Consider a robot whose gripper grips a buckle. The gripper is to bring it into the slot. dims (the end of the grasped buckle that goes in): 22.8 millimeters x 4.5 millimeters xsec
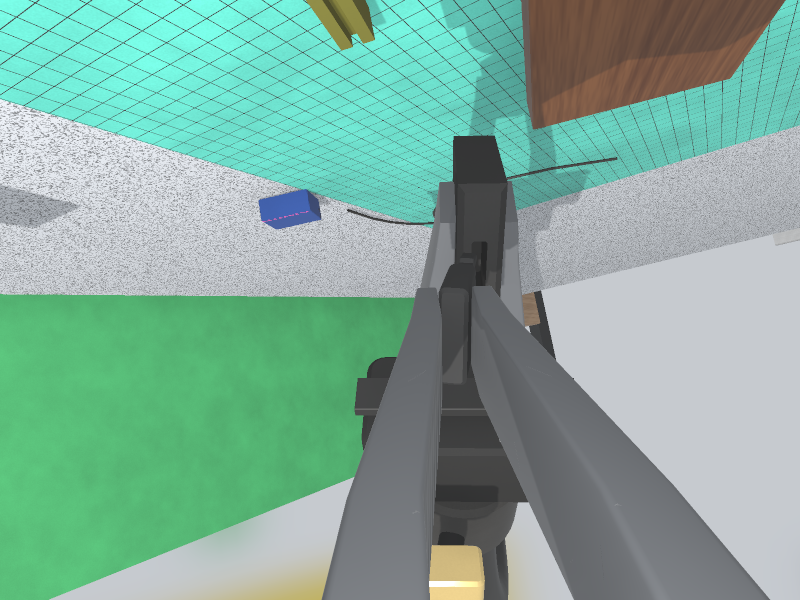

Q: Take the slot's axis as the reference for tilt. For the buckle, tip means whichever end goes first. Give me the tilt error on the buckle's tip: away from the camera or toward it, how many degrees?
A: Away from the camera, 14°
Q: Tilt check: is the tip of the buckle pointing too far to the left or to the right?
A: right
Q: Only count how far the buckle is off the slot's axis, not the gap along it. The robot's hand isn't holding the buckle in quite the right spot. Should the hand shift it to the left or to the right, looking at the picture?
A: It should shift it to the right.
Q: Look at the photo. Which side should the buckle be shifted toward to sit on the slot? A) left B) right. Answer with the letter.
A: B
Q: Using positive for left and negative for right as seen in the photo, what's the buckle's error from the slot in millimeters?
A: +3.4 mm
